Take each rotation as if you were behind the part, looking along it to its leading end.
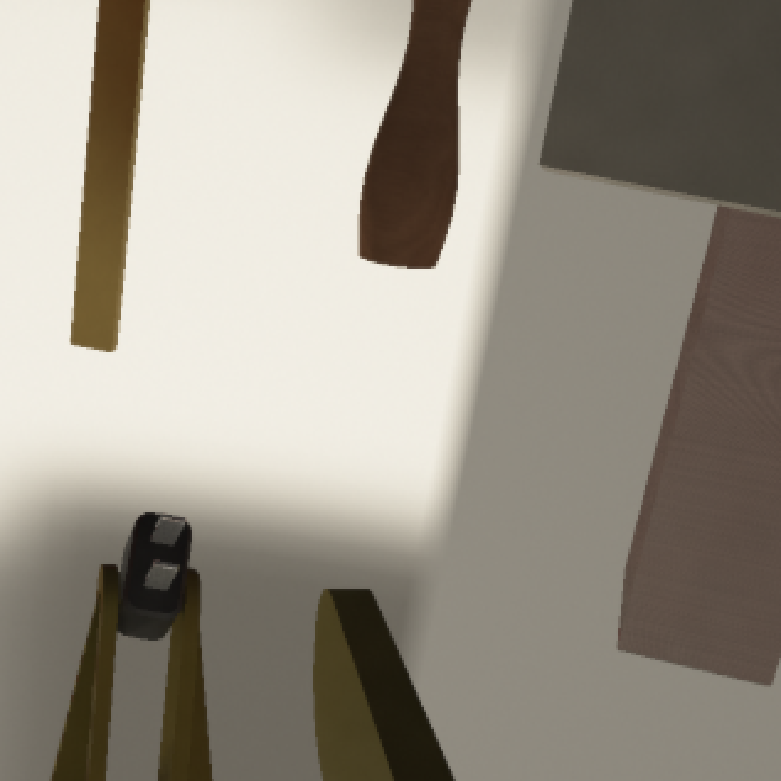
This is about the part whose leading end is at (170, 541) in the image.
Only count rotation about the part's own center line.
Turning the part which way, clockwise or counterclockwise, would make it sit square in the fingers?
Clockwise
